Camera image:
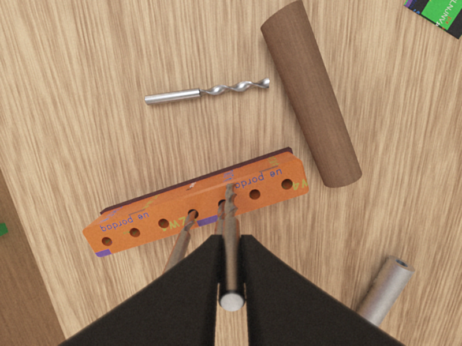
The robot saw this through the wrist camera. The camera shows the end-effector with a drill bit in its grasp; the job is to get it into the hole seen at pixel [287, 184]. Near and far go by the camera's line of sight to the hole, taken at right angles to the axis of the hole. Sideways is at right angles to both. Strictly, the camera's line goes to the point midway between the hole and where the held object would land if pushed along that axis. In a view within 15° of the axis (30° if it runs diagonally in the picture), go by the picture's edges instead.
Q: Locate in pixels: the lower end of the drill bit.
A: (231, 185)
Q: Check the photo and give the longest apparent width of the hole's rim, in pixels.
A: 12
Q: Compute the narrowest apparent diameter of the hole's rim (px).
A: 11
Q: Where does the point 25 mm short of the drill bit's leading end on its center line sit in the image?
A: (231, 201)
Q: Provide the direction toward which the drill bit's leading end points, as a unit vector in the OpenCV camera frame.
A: [0.00, -0.29, 0.96]
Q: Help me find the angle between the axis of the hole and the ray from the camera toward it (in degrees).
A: 24
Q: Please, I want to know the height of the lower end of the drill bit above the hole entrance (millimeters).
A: 1
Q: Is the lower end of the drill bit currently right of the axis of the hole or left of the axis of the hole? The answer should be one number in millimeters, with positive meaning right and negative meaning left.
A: -33
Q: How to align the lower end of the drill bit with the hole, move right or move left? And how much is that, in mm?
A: 33 mm right
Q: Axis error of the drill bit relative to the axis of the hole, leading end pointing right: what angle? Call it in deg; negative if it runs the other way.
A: 0
